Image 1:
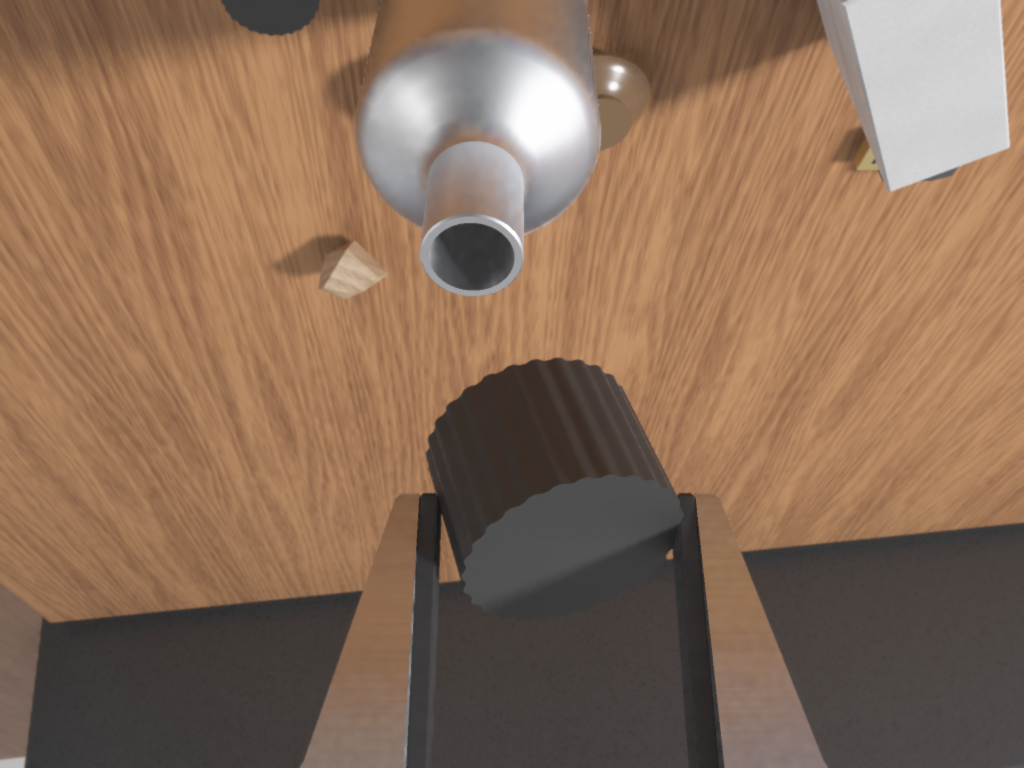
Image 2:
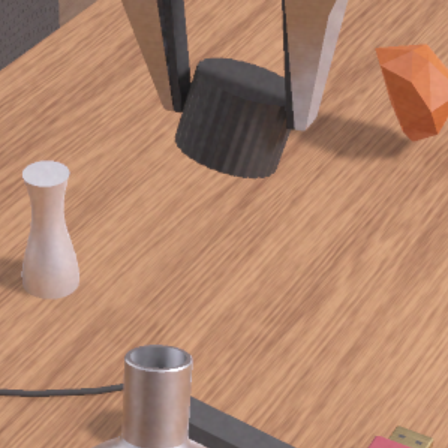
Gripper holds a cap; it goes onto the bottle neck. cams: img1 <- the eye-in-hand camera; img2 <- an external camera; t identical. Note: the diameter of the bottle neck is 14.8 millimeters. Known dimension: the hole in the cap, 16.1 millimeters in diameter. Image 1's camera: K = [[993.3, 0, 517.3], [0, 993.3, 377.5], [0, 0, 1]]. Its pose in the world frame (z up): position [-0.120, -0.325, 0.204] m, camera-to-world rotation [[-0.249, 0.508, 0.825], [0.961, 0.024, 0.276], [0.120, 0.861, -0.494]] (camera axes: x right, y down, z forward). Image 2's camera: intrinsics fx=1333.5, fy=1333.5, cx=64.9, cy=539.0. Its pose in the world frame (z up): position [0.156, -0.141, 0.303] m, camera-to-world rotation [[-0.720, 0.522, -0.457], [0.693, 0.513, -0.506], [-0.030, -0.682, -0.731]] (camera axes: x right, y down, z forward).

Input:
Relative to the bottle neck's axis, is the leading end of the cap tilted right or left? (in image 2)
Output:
left

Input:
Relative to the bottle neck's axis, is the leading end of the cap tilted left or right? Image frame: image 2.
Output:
left

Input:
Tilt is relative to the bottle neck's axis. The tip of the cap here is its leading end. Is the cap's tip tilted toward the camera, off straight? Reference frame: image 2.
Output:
No.

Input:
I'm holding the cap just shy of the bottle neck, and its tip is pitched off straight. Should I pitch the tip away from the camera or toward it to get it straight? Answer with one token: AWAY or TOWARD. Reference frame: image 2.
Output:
TOWARD

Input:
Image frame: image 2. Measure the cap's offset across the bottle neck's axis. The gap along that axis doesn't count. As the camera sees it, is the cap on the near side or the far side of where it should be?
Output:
the far side

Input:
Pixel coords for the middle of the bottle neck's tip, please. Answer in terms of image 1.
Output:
(471, 257)

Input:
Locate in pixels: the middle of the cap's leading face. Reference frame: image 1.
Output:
(528, 435)

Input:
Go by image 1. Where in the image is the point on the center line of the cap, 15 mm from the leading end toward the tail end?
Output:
(574, 551)

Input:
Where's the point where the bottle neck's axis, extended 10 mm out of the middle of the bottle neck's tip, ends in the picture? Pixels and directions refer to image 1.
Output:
(469, 303)

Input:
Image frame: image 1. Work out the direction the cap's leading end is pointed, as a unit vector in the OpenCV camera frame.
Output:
[-0.28, -0.68, 0.68]

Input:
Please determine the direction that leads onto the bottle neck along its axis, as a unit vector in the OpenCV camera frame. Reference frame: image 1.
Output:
[0.00, -0.71, 0.71]

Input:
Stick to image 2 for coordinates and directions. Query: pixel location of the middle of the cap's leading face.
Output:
(225, 152)

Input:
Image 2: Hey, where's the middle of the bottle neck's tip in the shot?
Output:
(158, 357)

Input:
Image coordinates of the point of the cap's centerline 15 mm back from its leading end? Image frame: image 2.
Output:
(249, 81)

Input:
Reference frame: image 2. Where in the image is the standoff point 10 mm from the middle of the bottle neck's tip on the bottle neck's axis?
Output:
(160, 313)

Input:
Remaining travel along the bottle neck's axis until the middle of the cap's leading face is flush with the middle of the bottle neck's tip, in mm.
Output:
42.8 mm

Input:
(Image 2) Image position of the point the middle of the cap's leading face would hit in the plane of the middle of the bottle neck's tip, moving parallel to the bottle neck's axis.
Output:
(211, 349)

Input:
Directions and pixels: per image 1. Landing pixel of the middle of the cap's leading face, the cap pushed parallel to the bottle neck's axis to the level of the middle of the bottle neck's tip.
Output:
(526, 197)
